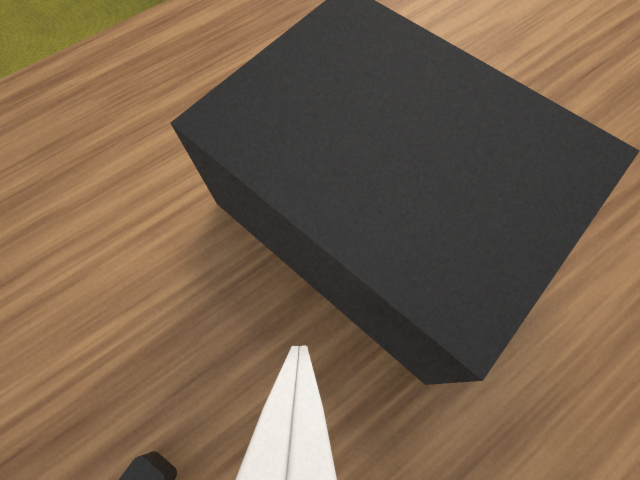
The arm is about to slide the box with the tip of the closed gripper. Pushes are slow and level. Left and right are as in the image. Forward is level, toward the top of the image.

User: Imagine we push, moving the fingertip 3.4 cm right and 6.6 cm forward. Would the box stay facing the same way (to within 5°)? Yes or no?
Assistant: Yes

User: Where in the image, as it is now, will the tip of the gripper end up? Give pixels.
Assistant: (375, 204)
